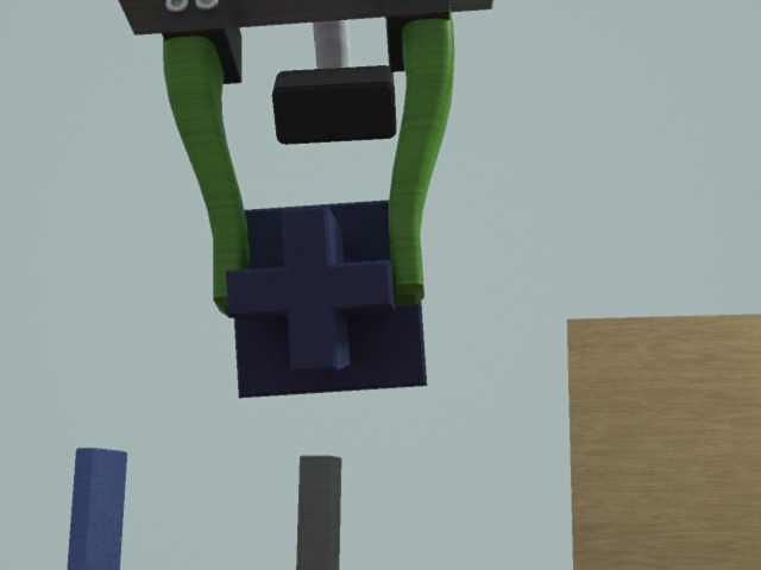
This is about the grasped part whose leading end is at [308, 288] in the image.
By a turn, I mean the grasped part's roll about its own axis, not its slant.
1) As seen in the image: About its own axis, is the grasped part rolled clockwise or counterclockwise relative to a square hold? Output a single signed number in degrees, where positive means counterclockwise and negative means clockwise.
0
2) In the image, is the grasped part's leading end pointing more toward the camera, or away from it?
Toward
